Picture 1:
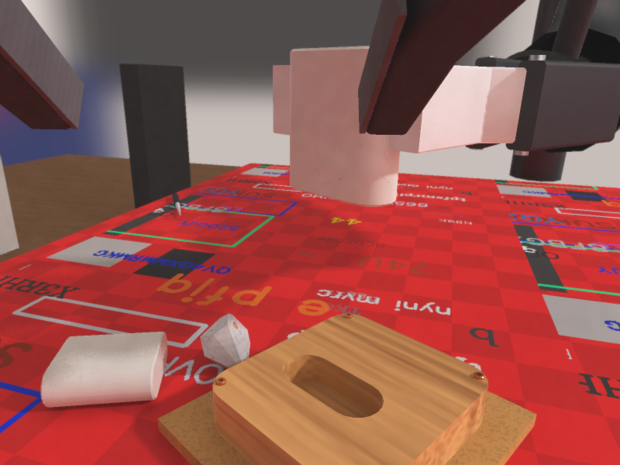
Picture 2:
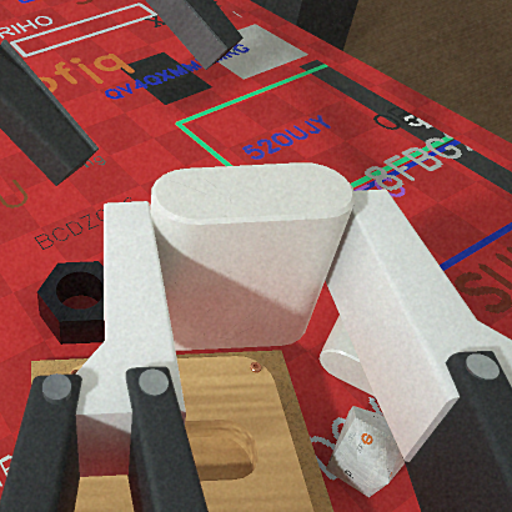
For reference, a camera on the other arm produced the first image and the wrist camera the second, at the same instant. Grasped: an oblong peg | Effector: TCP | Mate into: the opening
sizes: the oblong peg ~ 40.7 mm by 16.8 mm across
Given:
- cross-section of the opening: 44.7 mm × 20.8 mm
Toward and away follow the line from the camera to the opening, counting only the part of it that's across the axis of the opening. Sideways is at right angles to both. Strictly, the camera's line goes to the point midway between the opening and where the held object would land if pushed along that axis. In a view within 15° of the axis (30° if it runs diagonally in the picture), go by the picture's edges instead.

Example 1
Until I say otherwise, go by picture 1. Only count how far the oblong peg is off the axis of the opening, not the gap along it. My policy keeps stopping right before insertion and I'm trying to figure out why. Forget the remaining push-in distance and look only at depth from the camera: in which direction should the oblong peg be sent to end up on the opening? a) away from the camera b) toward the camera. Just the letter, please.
b
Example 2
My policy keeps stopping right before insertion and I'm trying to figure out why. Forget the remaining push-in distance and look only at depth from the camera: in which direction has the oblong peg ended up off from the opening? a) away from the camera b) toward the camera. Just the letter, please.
a
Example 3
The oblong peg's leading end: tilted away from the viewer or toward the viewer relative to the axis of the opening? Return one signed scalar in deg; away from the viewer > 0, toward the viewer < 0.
+1
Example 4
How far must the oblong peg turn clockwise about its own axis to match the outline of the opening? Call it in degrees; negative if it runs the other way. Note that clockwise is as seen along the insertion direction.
0
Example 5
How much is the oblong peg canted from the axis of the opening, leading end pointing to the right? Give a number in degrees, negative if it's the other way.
0
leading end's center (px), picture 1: (339, 193)
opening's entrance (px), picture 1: (330, 383)
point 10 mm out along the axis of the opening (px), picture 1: (331, 360)
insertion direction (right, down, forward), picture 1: [-0.01, 0.95, 0.33]
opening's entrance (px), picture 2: (191, 450)
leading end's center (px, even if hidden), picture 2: (223, 321)
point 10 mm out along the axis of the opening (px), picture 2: (194, 436)
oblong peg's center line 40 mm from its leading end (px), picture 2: (249, 205)
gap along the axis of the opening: 74.2 mm
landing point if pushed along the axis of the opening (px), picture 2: (191, 453)
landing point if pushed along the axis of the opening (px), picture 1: (332, 382)
